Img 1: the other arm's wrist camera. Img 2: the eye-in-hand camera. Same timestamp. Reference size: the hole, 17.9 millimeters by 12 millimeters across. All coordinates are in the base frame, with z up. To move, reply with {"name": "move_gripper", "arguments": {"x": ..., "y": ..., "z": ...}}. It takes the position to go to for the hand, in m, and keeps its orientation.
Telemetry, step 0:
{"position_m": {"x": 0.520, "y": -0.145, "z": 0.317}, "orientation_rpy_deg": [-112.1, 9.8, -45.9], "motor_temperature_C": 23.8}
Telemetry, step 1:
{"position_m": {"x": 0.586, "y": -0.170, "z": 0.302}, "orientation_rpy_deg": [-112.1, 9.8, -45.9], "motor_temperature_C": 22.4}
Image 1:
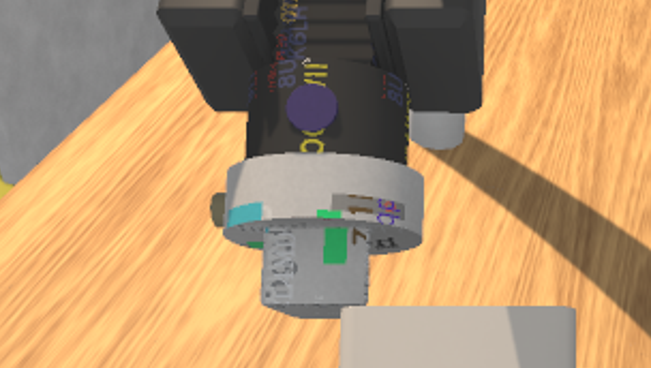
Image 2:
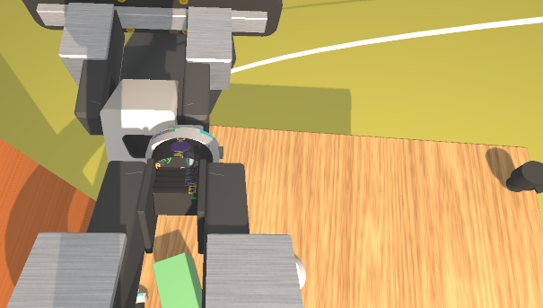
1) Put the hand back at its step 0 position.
{"name": "move_gripper", "arguments": {"x": 0.520, "y": -0.145, "z": 0.317}}
